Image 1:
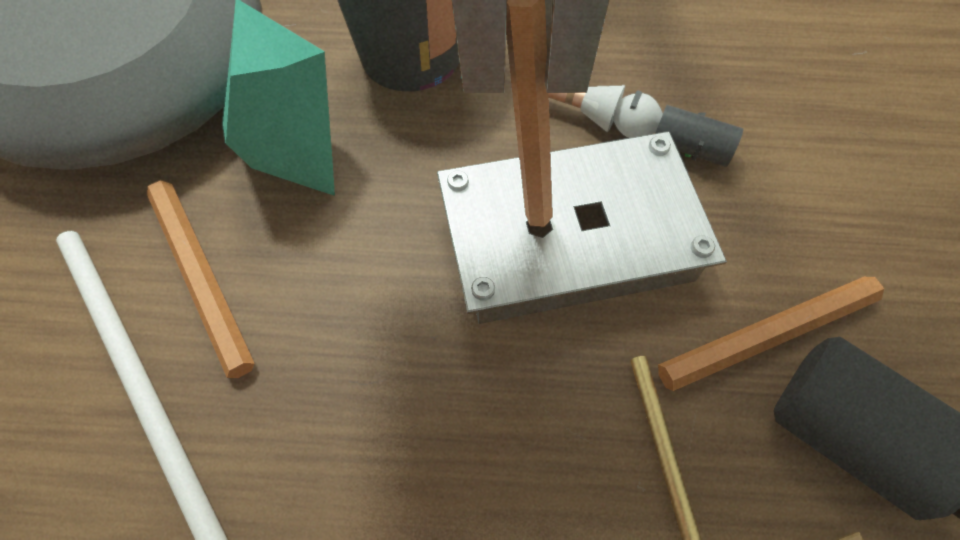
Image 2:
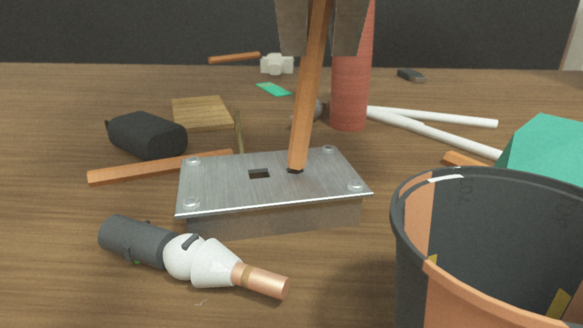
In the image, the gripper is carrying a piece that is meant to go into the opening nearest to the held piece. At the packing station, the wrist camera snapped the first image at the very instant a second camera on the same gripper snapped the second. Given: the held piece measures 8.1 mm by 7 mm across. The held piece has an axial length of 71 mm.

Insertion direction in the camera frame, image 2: [0.00, 0.90, 0.44]
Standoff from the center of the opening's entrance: 3 mm
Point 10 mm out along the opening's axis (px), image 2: (295, 148)
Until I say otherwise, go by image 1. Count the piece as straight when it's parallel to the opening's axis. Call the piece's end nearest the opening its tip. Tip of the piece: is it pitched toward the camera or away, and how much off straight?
Toward, 3°
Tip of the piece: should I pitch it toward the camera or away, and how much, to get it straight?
Away, 3°
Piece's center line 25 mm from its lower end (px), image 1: (534, 157)
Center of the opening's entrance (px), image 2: (295, 170)
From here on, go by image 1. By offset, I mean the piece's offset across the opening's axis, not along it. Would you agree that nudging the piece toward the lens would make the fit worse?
No
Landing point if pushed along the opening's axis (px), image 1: (538, 221)
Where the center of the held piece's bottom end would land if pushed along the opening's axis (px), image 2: (295, 171)
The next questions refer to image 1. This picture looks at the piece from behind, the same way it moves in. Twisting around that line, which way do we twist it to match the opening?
Clockwise.
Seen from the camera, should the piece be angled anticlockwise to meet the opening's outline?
No
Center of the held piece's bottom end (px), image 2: (295, 165)
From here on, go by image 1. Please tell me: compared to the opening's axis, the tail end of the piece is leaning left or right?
Left
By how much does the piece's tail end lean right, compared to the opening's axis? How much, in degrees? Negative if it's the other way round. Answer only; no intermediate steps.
-8
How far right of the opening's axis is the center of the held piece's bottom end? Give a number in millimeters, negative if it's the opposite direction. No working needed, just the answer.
-1
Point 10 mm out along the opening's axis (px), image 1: (542, 207)
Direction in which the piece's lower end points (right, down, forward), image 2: [-0.12, 0.86, 0.50]
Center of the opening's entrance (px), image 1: (539, 225)
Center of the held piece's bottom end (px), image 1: (538, 215)
